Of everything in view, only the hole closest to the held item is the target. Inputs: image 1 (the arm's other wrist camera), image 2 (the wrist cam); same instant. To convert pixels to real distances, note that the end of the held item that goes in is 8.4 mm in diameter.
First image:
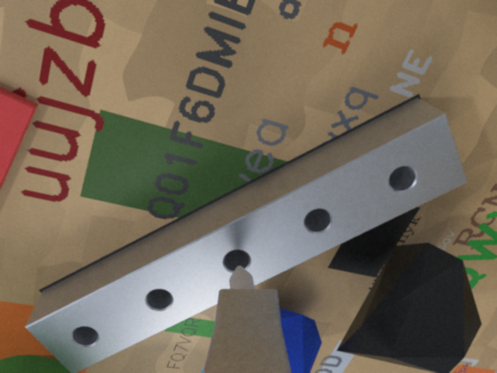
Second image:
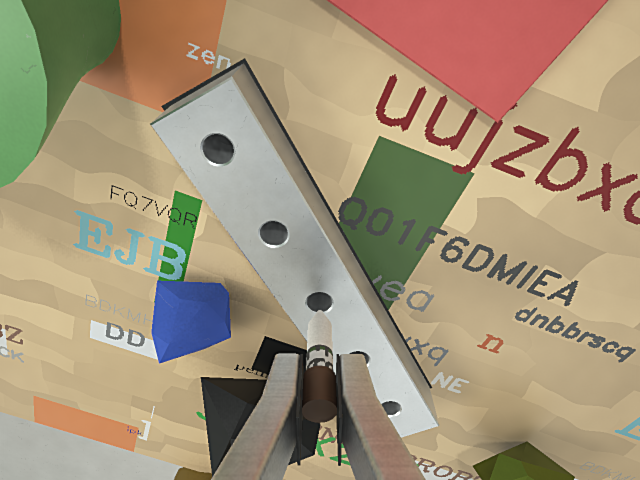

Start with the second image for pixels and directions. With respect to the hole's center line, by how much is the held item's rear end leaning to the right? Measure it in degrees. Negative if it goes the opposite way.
0

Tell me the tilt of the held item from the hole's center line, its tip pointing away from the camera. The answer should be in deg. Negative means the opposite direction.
0

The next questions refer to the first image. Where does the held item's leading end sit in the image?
(239, 268)

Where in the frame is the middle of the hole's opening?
(236, 261)

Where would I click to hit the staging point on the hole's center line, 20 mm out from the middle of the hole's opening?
(241, 295)

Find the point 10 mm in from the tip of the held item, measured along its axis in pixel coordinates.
(241, 284)

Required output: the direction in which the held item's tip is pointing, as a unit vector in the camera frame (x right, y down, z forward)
[-0.10, -0.41, 0.91]

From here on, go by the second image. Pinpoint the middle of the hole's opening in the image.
(319, 303)

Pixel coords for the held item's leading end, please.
(319, 312)

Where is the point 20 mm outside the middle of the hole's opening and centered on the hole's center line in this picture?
(319, 341)

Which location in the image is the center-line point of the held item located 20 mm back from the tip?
(319, 352)

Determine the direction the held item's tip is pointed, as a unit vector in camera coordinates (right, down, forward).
[0.00, -0.51, 0.86]

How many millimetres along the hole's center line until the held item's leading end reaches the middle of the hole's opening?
4.4 mm

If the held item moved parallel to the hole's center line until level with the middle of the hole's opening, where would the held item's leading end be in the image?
(319, 304)

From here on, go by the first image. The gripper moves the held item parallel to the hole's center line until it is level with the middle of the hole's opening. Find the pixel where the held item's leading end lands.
(238, 261)

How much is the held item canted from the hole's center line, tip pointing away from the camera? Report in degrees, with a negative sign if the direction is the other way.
0
